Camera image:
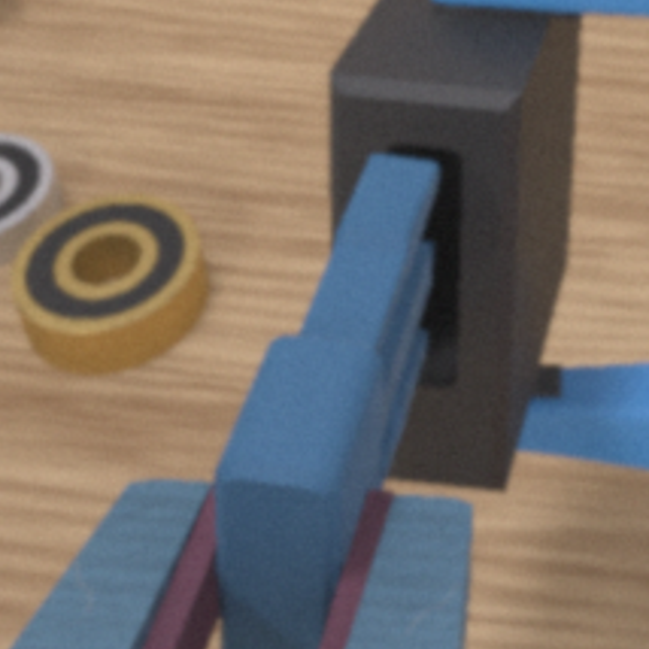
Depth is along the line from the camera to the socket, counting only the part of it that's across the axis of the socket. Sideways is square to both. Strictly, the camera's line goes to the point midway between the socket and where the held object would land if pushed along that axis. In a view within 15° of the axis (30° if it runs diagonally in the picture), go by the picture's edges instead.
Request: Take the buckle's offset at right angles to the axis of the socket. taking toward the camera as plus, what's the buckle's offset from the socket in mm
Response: +3.8 mm

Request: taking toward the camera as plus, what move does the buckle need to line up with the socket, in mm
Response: -3.8 mm

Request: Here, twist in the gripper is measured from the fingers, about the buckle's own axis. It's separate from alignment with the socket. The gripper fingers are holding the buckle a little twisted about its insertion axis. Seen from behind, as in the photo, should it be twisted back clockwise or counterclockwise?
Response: Counterclockwise

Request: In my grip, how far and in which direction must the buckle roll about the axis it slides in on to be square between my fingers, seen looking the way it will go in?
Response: 4° counterclockwise

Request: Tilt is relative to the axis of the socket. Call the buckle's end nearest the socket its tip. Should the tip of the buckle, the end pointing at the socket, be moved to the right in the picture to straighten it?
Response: Yes

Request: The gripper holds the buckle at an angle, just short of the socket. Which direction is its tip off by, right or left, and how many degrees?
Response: Left, 4 degrees

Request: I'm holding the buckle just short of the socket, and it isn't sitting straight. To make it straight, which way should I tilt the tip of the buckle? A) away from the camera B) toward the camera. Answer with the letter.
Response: A

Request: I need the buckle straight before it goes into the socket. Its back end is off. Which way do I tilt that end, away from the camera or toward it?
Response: Toward the camera.

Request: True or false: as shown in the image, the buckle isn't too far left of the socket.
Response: False

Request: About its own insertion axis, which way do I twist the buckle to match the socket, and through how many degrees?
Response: Counterclockwise, through 4 degrees.
